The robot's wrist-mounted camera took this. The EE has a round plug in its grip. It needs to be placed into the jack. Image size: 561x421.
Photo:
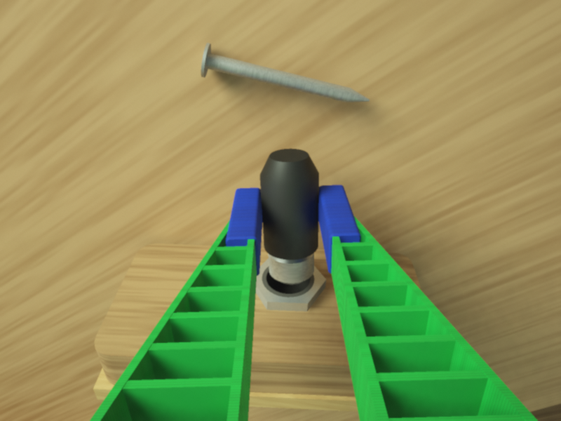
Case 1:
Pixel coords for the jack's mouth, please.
(288, 278)
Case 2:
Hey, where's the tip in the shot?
(291, 274)
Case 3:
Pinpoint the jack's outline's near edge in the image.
(287, 294)
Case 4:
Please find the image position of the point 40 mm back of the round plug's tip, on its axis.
(289, 181)
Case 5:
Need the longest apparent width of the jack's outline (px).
44 px
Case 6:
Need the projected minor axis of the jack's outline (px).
31 px
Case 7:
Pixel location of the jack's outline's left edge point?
(266, 277)
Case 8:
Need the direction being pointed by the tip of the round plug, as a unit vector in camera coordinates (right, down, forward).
[0.03, 0.88, 0.46]
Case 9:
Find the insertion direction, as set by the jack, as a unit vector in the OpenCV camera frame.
[-0.01, 0.82, 0.57]
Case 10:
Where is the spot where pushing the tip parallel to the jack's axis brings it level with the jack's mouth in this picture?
(291, 285)
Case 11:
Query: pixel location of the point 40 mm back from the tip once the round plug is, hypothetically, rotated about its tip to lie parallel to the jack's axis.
(295, 188)
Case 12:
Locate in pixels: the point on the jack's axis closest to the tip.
(288, 267)
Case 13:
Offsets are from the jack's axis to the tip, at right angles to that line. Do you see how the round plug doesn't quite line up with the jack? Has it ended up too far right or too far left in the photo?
It's ended up too far right.
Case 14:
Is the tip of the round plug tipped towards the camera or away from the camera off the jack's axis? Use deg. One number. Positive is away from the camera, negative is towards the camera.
-7
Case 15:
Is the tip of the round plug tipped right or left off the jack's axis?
Right
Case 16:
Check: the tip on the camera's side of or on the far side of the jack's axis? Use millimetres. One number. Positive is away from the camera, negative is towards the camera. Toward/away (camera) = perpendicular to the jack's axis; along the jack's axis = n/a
-4.2
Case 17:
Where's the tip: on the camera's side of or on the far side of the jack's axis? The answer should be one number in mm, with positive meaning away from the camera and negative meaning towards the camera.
-4.2
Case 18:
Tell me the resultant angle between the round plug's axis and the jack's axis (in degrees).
8°
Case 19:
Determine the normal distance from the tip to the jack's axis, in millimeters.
4.4 mm
